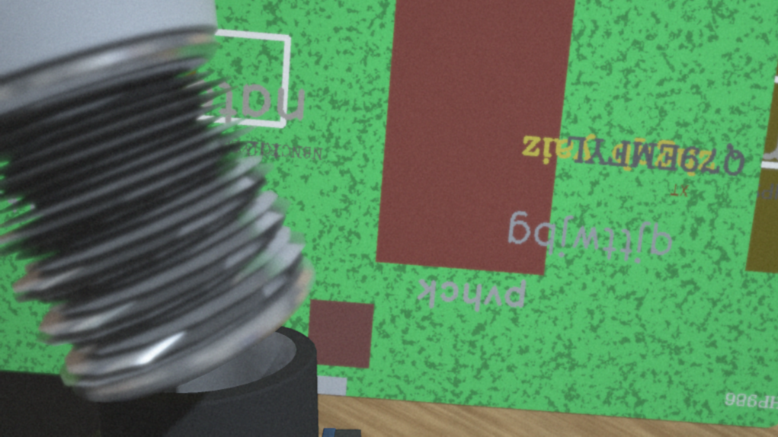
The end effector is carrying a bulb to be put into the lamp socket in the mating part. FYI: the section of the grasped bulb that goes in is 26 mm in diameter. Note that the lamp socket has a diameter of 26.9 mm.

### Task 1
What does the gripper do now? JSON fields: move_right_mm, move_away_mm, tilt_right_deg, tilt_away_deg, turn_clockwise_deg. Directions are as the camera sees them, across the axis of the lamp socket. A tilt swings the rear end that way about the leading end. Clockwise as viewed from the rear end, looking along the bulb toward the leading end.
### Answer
{"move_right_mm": 0.8, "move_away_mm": 32.8, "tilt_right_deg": 21, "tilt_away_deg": 2, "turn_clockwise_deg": 0}

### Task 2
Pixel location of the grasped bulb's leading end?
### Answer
[204, 324]

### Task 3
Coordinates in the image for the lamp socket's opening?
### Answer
[212, 354]

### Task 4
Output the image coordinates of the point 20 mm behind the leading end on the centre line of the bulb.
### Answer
[109, 140]

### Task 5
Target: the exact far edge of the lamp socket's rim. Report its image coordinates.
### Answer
[210, 328]

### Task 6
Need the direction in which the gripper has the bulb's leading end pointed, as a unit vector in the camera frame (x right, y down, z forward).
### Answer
[0.33, 0.90, 0.29]

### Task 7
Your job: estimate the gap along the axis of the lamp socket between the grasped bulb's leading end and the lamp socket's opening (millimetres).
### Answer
16.2

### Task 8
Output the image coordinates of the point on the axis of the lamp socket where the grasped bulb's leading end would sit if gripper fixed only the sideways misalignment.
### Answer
[207, 258]
